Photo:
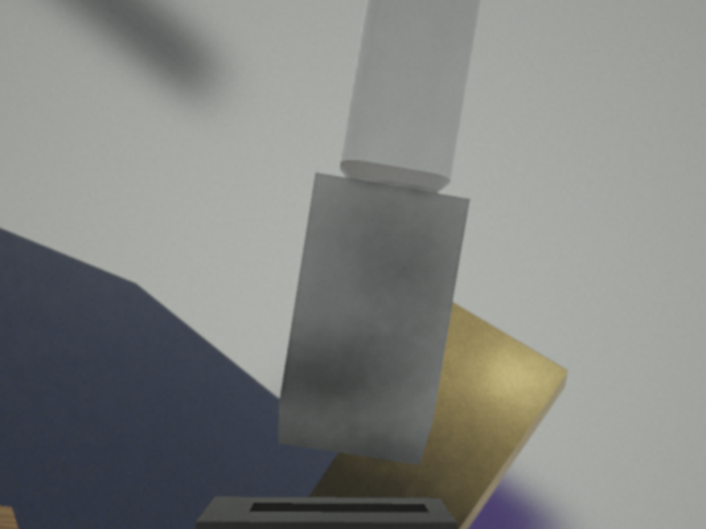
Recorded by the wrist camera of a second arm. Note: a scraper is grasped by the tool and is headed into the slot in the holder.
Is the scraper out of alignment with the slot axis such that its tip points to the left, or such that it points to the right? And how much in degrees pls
Left, 8°
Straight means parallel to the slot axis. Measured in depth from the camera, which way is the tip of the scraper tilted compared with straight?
Away from the camera
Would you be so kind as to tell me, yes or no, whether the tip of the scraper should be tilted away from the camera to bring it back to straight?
No
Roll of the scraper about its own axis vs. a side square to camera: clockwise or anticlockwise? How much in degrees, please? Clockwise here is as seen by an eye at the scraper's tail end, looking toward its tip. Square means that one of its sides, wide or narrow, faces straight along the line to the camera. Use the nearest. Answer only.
Anticlockwise, 4°
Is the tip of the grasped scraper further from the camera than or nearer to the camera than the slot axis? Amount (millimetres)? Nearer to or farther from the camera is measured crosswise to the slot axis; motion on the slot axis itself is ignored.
Further, 3 mm
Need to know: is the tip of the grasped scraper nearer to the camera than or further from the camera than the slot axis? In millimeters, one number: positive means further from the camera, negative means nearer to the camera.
3
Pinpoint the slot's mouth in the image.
(339,507)
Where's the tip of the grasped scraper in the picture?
(348,453)
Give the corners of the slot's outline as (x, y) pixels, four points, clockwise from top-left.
(253,502), (424,503), (429,512), (249,511)
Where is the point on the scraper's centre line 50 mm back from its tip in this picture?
(393,179)
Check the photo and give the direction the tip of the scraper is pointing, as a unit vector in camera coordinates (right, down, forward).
[-0.16, 0.99, 0.04]
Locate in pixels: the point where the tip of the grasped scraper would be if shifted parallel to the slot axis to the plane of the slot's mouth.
(348,502)
